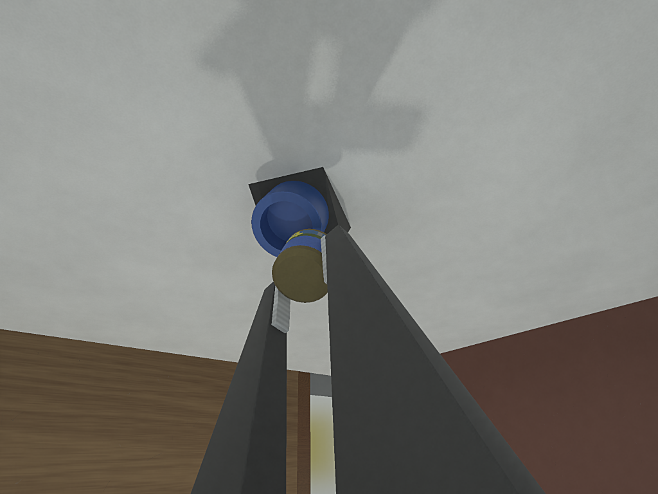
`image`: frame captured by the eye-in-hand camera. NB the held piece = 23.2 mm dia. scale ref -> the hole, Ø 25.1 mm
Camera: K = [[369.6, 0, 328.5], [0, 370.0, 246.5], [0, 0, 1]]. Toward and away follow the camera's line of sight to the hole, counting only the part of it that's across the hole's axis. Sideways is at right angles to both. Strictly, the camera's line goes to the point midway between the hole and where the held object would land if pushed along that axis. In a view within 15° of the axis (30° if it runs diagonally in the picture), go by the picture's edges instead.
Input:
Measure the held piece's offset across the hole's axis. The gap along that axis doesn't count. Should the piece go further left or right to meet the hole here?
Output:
left
